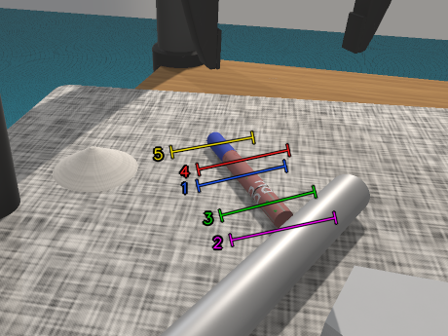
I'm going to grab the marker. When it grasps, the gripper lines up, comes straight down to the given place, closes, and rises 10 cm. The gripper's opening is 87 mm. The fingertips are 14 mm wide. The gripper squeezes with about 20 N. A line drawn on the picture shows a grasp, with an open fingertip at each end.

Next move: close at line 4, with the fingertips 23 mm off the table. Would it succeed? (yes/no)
no
